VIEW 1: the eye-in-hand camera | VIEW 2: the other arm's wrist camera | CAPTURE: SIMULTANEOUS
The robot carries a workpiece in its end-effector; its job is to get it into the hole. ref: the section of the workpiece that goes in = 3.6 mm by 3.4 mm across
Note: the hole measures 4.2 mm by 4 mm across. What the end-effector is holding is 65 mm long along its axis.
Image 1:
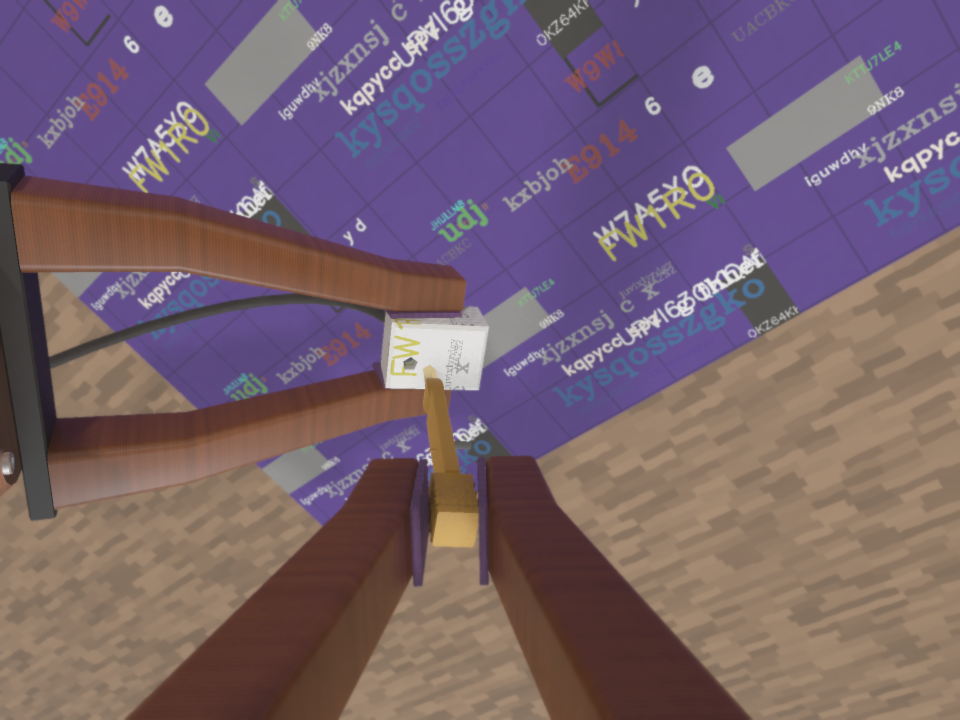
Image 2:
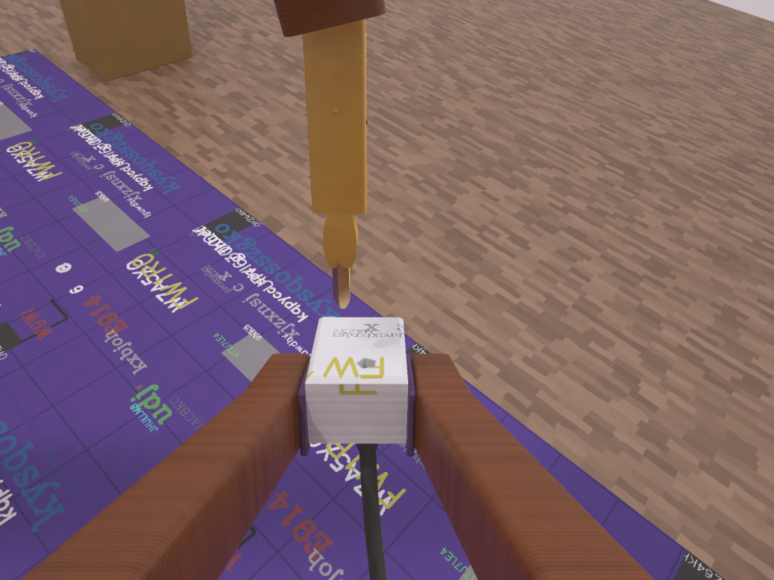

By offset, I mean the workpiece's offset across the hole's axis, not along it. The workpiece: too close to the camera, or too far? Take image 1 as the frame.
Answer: Too close
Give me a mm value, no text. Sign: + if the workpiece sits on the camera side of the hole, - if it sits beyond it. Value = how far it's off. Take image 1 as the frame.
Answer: 3.4
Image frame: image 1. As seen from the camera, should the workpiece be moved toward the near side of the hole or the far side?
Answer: far
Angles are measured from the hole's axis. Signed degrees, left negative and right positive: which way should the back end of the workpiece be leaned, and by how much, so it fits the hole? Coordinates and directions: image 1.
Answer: +4°
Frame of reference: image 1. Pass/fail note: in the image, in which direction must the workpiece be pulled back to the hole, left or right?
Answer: Left
